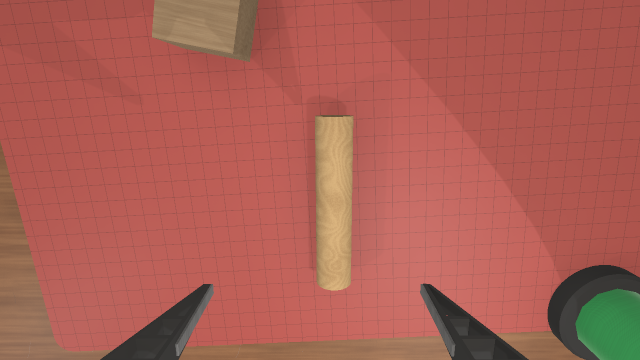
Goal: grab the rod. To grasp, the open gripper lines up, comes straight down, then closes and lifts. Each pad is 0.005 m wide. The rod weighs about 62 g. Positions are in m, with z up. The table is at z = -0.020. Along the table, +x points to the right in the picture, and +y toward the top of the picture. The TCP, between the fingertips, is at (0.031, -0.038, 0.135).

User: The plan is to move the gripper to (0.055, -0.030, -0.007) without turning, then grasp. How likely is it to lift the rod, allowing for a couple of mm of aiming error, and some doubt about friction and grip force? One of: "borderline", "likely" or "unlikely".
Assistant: likely

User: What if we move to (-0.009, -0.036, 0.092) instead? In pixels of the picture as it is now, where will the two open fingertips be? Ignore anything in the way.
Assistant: (165, 243) and (326, 242)

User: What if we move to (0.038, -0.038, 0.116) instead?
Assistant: (239, 267) and (423, 267)

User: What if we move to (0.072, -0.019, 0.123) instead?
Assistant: (307, 238) and (504, 238)

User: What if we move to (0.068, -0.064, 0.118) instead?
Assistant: (300, 318) and (479, 318)

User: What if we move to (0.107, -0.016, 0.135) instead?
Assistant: (389, 243) and (605, 243)

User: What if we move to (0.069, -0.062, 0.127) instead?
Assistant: (301, 327) and (491, 327)

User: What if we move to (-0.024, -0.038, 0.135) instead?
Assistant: (86, 287) and (292, 287)
